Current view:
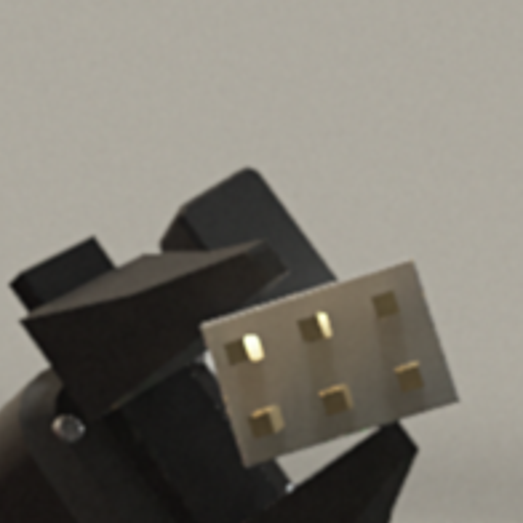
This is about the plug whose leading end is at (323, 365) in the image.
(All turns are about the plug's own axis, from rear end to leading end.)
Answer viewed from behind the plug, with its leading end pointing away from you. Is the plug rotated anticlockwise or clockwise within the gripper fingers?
anticlockwise
